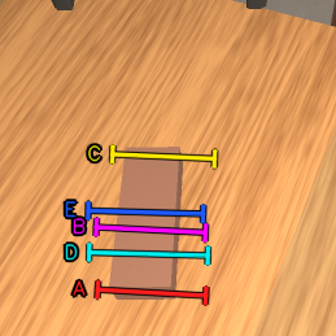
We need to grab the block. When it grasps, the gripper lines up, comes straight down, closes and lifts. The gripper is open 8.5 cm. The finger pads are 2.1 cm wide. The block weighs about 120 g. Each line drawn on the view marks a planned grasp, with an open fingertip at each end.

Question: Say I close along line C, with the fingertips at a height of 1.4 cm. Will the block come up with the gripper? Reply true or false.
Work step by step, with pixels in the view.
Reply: Open fingertips: [112, 154] and [214, 158]
Way in: clear.
The fingers overlap it by 1.1 cm from their tips.
Width at the pads: 4.3 cm
Once gripped, the pads press on it head-on.
Weight: about 120 g
Center of mass: [149, 220], 5.7 cm horizontally from the middle of where it's gripped
The pads can hold that.
Answer: true
